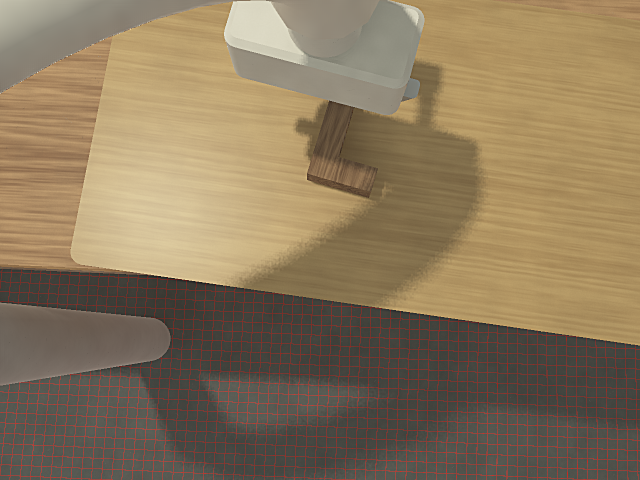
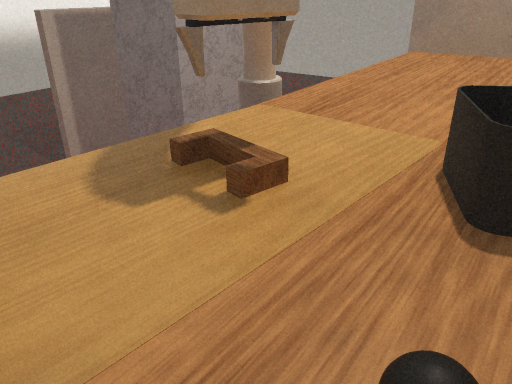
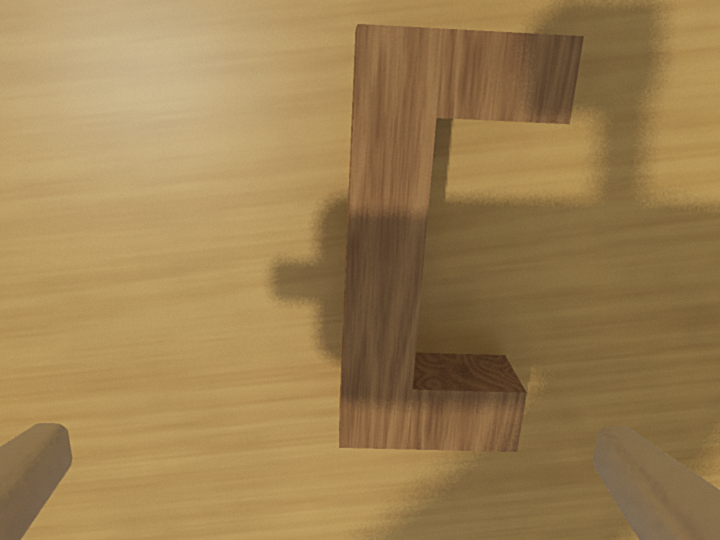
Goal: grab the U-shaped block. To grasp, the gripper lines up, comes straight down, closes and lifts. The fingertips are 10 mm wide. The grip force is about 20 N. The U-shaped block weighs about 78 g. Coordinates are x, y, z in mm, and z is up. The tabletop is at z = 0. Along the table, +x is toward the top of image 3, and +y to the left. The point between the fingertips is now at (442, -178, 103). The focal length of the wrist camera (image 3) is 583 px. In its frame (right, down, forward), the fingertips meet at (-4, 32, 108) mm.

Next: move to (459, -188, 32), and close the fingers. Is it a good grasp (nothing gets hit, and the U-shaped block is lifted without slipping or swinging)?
No

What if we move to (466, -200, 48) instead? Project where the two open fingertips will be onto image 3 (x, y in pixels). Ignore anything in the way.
(235, 235) and (605, 241)

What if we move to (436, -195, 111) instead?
(153, 500) and (706, 500)

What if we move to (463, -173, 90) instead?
(55, 308) and (557, 314)
